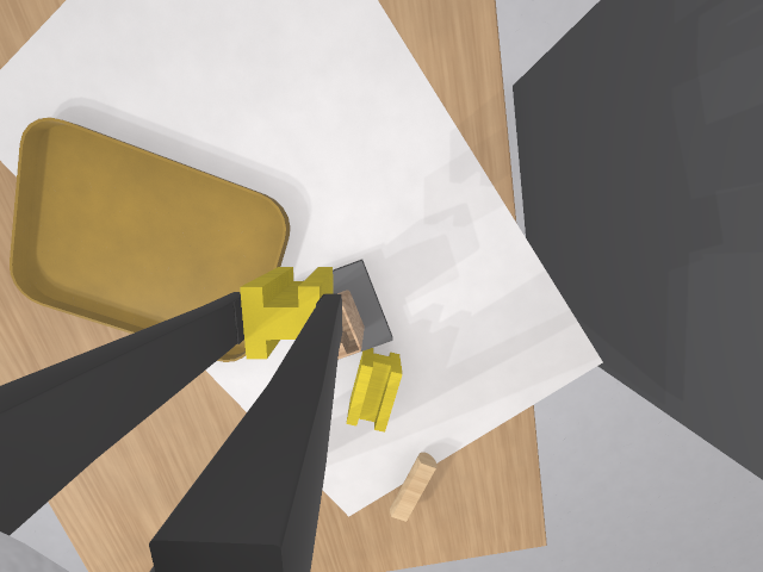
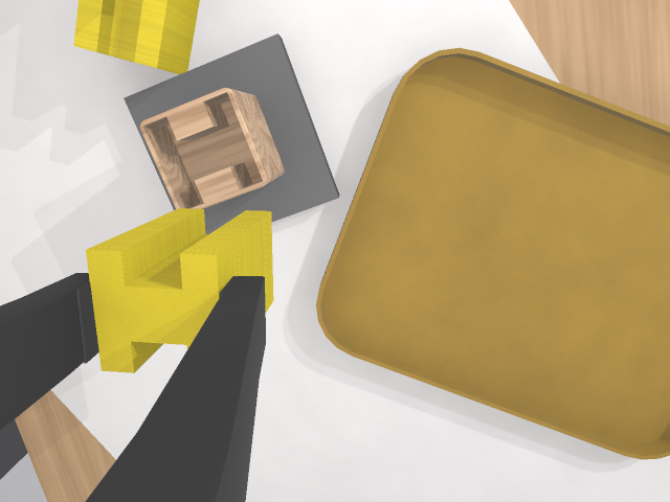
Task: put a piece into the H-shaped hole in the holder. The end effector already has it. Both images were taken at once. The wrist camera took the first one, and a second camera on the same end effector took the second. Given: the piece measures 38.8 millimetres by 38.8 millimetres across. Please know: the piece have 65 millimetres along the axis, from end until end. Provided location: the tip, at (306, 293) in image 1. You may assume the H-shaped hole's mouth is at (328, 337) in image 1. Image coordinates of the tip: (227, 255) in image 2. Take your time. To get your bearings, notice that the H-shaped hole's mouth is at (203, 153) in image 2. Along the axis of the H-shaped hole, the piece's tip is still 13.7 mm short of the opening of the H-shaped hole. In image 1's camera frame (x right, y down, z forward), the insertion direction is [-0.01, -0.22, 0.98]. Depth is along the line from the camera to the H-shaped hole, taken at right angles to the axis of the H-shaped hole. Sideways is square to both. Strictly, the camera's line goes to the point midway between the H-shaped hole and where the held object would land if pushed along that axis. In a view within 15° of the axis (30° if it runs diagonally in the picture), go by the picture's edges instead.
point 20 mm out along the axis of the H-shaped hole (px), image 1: (323, 348)
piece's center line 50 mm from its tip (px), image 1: (289, 314)
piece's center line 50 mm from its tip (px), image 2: (177, 298)
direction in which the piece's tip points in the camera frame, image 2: [0.11, -0.27, 0.96]
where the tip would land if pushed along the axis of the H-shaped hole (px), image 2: (235, 247)
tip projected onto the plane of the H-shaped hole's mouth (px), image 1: (311, 288)
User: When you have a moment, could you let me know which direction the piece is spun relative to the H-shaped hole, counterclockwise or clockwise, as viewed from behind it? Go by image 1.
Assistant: Clockwise
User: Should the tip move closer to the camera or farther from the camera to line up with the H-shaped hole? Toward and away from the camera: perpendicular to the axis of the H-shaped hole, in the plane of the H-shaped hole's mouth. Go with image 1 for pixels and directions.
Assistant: farther
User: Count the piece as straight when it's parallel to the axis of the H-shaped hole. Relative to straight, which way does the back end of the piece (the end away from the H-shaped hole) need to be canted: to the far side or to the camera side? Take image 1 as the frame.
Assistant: Far side
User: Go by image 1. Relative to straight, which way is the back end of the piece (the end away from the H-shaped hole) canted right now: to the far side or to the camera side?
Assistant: Camera side
